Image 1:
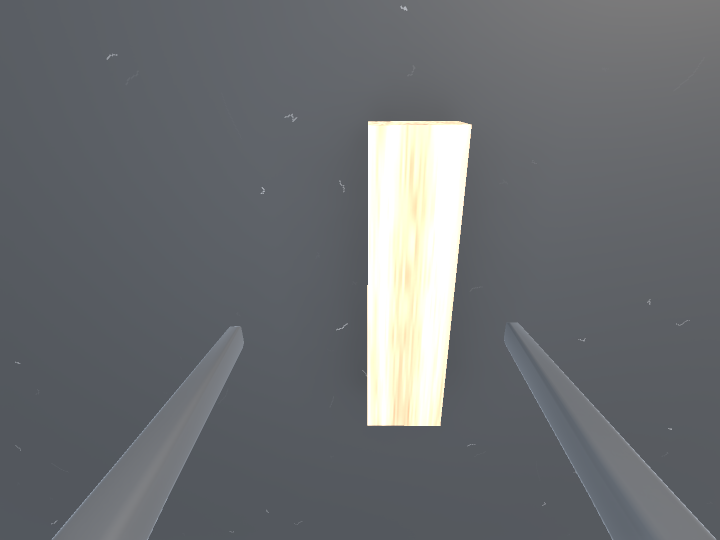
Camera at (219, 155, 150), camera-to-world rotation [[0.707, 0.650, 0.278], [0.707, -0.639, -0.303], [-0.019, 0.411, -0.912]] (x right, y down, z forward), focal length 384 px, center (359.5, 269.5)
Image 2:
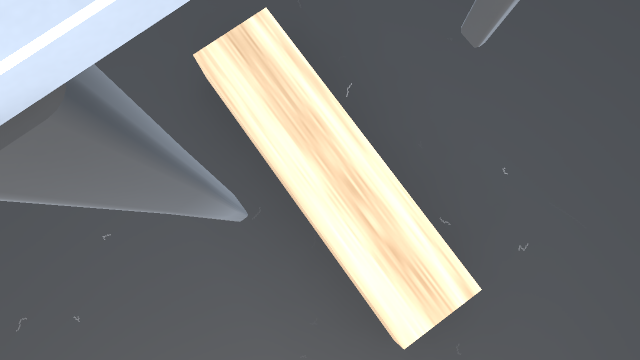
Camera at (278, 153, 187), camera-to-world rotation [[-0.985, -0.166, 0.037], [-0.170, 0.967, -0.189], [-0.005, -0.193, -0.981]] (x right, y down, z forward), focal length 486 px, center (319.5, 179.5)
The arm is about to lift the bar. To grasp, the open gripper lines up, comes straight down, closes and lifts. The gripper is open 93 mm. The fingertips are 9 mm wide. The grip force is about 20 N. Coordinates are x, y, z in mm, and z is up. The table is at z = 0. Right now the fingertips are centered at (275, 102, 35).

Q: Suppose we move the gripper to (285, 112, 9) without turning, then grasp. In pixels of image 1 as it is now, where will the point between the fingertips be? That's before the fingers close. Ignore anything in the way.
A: (406, 299)

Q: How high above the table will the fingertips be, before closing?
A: 9 mm

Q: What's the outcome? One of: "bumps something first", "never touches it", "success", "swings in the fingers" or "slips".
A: success
